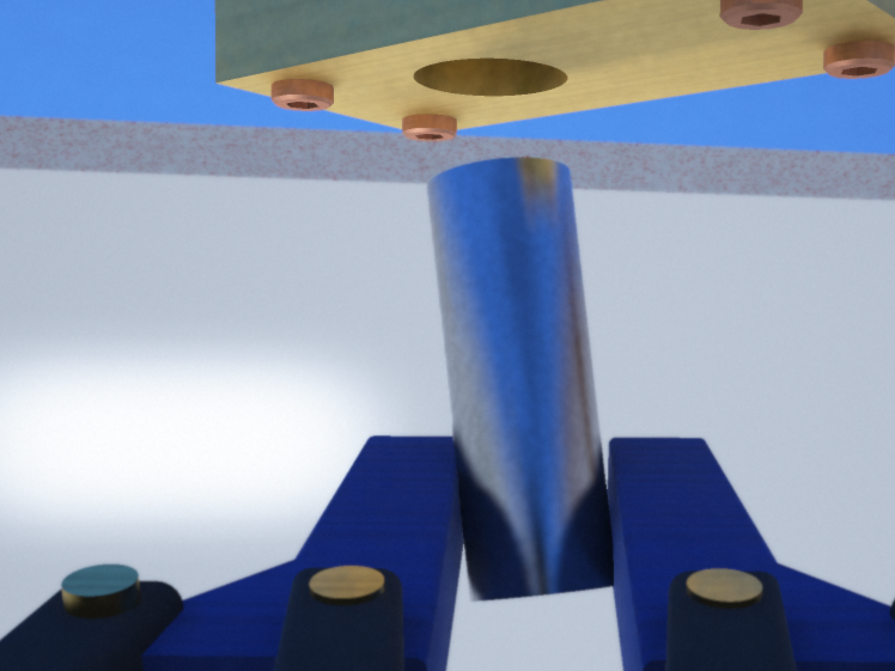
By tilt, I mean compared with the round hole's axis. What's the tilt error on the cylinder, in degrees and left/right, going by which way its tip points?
6.4° left
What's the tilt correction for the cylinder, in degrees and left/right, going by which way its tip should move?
6.4° right
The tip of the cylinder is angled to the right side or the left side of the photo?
It is angled to the left side.
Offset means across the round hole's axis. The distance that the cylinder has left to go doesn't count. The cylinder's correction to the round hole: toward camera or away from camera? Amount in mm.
Away from camera, 4.8 mm.
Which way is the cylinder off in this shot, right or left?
It's off to the right.
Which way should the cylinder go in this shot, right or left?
It should go left.
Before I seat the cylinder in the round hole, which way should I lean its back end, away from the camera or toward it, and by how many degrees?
Away from the camera, by 7.7 degrees.
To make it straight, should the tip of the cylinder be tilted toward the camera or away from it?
The tip should be tilted 7.7° toward the camera.
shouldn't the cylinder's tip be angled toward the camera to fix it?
yes
